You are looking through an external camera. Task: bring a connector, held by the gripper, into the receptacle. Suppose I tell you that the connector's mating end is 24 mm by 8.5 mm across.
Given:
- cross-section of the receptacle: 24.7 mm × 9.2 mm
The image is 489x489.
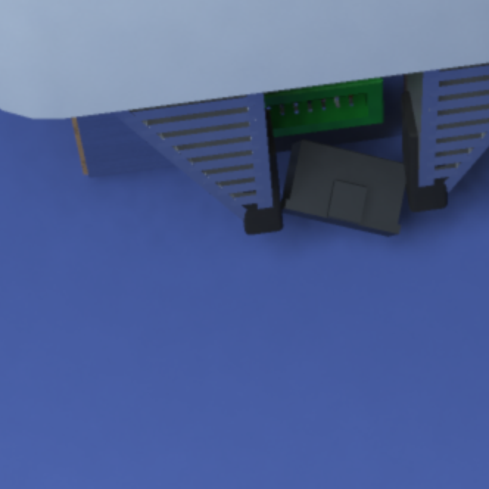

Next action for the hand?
Swing the connector's rear end 21 deg right and 24 deg to the near side, pivoting on its leading end. Turn it 17 deg counterclockwise, as seen from its rear end. Shift the connector 0.0069 m left and 0.0010 m to the near side. Then push it straight in.
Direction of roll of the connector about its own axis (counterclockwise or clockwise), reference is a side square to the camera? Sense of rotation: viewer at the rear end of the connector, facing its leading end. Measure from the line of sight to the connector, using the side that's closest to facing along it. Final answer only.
clockwise
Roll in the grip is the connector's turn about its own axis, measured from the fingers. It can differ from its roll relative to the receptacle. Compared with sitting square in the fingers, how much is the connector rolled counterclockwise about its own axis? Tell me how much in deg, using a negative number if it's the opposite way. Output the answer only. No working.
-13
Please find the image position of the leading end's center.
(350, 153)
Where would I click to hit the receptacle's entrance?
(311, 112)
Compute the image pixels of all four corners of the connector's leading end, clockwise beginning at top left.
(292, 142), (302, 138), (409, 164), (398, 167)
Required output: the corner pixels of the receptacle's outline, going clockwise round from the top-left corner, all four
(252, 107), (367, 92), (368, 116), (255, 131)
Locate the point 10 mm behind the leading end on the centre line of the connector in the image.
(342, 198)
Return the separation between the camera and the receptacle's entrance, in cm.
57.1 cm
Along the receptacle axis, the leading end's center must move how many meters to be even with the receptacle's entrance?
0.0115 m
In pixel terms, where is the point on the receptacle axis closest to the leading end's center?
(318, 156)
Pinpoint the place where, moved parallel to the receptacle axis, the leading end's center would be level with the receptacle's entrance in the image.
(343, 109)
